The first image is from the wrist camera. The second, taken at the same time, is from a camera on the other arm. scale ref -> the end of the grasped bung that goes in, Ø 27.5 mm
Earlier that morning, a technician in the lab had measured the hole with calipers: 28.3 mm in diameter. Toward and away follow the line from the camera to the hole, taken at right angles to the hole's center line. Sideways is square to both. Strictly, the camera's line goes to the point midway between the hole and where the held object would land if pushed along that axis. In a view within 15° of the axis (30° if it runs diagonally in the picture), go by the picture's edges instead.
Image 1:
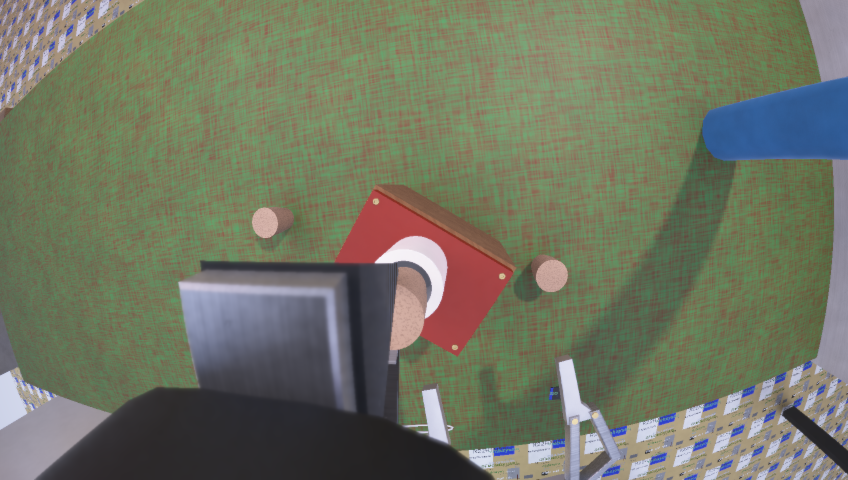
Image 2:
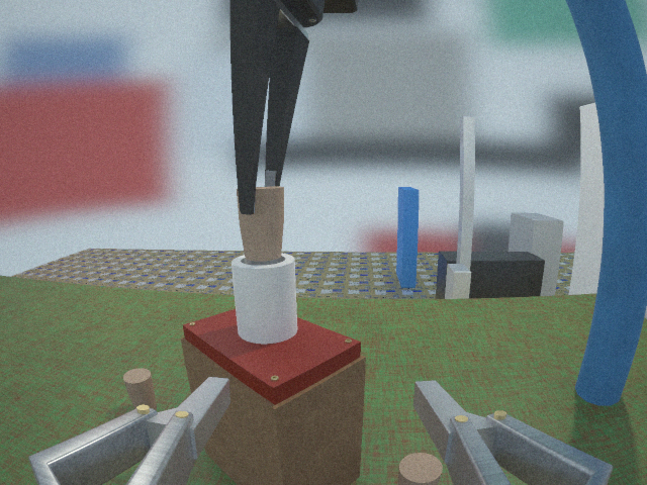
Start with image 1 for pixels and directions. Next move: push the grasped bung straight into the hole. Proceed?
Yes. It's lined up and straight, so slide it straight in.
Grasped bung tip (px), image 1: [404, 288]
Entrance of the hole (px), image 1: [404, 287]
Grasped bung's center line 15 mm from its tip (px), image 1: [399, 297]
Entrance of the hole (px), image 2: [263, 259]
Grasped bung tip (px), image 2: [263, 256]
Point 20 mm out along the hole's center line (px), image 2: [261, 227]
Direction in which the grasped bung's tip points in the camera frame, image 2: [0.01, 0.98, 0.20]
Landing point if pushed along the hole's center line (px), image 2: [263, 259]
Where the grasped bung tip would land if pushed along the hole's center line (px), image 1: [404, 287]
